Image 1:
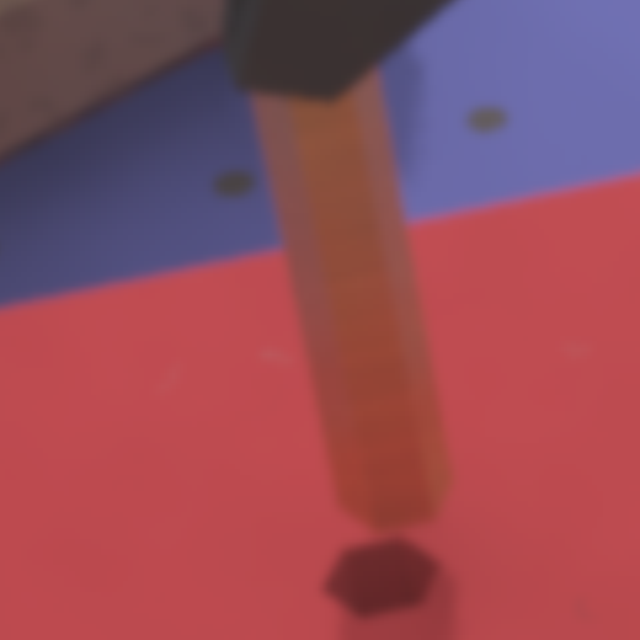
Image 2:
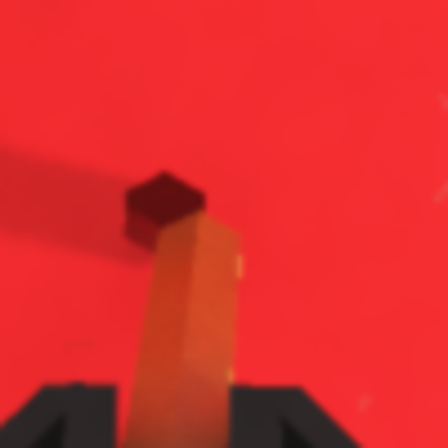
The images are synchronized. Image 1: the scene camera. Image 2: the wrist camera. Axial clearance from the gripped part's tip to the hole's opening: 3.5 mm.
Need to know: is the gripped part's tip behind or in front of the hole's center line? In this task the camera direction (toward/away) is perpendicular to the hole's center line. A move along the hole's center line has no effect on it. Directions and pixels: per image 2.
behind
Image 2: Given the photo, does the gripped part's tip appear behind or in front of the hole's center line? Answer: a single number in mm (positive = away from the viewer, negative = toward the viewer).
2.0
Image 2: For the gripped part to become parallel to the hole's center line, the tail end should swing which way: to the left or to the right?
right
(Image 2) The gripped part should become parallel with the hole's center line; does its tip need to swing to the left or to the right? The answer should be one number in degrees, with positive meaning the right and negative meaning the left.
-2
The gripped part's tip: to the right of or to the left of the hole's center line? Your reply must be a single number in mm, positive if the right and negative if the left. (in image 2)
2.8
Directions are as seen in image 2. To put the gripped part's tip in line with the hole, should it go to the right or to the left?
left
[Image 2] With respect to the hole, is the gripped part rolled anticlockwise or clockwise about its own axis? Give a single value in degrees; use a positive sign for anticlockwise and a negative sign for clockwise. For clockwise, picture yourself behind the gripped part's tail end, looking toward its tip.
0
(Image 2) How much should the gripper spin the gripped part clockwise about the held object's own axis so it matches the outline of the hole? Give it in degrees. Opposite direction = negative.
0
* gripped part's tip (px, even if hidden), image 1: [396, 498]
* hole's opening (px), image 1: [381, 576]
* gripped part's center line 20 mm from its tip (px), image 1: [350, 260]
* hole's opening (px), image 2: [164, 215]
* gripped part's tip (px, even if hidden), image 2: [199, 253]
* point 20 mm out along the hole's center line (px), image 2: [161, 298]
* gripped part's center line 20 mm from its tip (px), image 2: [189, 340]
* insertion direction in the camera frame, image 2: [-0.01, -0.44, 0.90]
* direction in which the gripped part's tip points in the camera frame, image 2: [0.03, -0.43, 0.90]
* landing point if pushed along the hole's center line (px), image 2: [199, 239]
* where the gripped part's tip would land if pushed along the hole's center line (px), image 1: [404, 539]
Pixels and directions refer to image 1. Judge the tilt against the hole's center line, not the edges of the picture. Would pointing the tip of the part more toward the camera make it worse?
No
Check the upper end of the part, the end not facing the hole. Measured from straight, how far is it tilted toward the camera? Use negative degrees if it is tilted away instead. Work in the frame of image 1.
2°
